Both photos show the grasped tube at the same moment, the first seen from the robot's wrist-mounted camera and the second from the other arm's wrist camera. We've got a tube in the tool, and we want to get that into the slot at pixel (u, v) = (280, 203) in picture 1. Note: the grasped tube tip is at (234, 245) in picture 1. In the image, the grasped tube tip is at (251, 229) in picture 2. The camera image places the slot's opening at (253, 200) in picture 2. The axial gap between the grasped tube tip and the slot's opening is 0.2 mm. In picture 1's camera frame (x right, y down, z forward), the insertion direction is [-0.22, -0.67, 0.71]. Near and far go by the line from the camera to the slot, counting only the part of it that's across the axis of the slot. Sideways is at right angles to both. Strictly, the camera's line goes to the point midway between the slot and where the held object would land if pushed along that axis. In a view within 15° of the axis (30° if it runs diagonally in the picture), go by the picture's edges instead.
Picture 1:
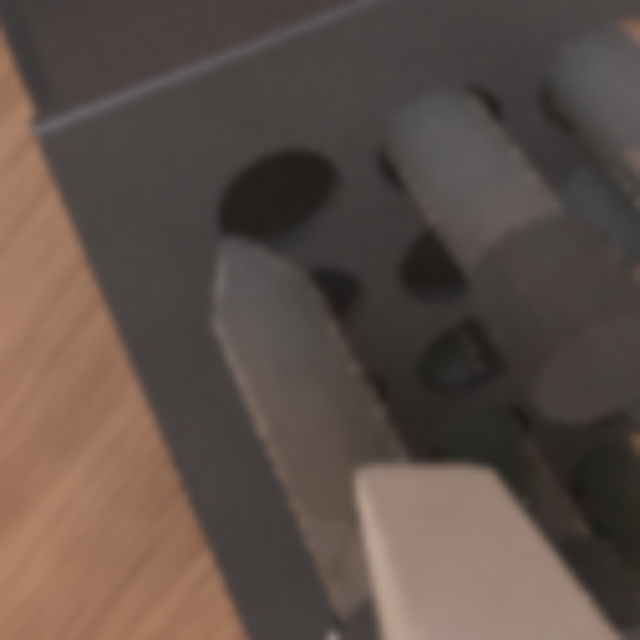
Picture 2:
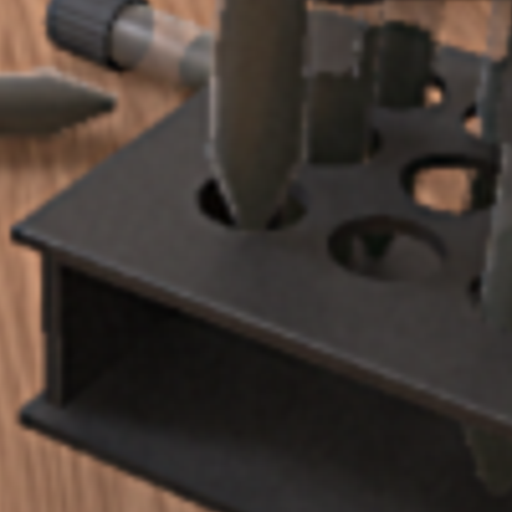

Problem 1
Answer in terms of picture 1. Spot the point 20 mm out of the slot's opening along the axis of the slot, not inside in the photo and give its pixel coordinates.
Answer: (342, 318)
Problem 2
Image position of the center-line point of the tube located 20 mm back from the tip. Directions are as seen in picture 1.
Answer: (290, 363)
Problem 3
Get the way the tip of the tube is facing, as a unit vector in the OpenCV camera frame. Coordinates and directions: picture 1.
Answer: [-0.22, -0.67, 0.71]
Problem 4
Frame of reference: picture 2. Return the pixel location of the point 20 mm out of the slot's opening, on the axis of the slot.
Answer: (261, 60)
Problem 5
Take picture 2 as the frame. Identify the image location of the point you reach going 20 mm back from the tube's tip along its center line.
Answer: (259, 88)
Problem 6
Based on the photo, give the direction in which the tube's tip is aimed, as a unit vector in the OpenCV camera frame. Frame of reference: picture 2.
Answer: [-0.02, 0.79, 0.62]
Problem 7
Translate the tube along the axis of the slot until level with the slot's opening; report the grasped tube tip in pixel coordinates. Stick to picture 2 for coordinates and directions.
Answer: (251, 230)
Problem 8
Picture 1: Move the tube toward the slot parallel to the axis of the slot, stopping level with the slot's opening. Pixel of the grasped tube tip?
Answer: (233, 245)
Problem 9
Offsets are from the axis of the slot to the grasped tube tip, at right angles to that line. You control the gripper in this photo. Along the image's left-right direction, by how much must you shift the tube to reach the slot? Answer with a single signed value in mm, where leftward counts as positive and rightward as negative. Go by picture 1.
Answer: -6.9 mm
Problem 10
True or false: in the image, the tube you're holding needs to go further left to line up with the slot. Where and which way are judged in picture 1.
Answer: False
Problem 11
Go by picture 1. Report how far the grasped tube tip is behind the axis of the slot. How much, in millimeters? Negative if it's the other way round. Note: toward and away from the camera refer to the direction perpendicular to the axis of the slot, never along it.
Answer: 2.7
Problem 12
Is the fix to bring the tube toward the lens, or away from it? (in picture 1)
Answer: Toward the lens, 2.7 mm.
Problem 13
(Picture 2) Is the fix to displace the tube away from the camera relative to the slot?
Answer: Yes
